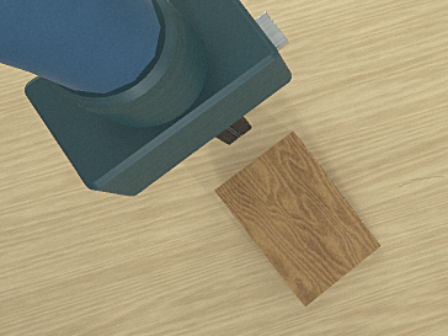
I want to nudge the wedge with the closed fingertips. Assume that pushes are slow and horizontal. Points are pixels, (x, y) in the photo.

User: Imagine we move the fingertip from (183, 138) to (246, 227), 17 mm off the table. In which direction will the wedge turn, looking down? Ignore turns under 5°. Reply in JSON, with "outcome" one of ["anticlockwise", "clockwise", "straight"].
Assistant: {"outcome": "anticlockwise"}
